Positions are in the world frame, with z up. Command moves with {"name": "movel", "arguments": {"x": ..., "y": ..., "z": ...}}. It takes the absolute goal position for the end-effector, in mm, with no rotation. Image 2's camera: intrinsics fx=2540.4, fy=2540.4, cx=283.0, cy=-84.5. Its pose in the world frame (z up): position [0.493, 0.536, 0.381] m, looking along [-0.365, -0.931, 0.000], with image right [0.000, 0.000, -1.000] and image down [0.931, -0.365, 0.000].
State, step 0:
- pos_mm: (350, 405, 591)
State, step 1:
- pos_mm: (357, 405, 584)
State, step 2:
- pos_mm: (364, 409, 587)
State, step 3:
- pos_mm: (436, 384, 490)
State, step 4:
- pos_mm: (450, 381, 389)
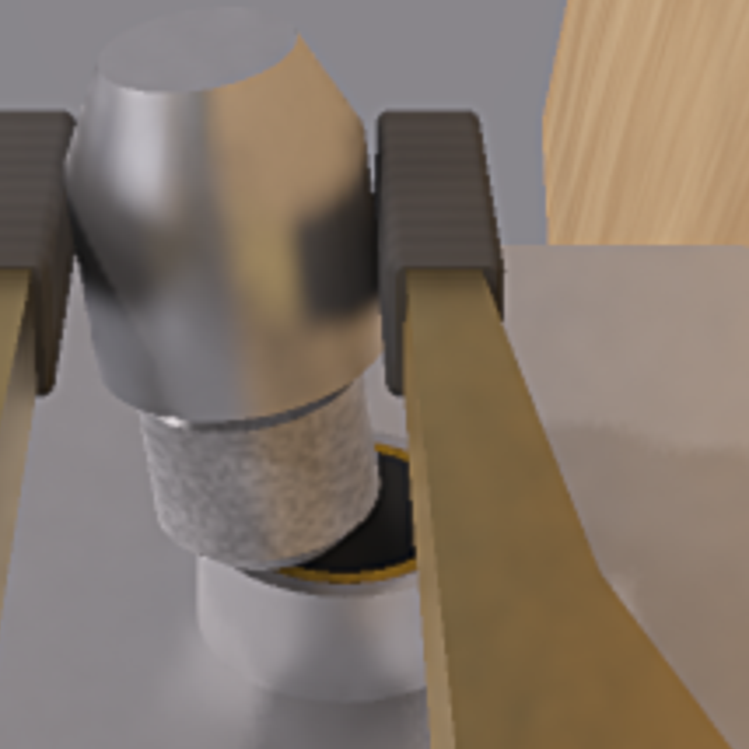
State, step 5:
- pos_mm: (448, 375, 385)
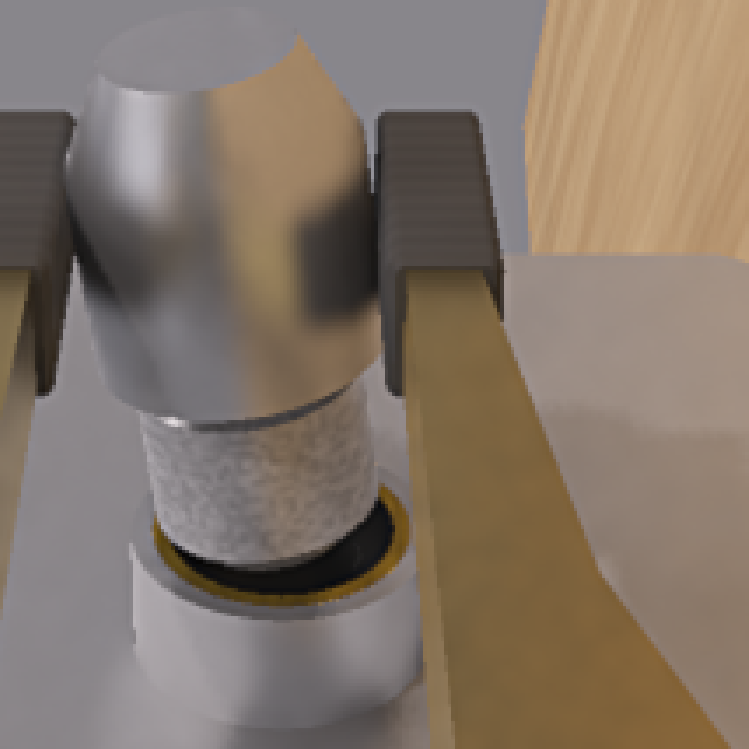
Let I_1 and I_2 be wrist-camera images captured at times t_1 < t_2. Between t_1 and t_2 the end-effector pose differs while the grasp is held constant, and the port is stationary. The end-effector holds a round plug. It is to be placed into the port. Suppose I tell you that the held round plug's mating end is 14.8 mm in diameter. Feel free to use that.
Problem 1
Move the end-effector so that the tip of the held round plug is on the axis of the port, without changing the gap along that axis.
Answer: {"name": "movel", "arguments": {"x": 448, "y": 375, "z": 384}}
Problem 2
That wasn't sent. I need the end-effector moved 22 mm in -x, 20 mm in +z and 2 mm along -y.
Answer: {"name": "movel", "arguments": {"x": 426, "y": 373, "z": 405}}
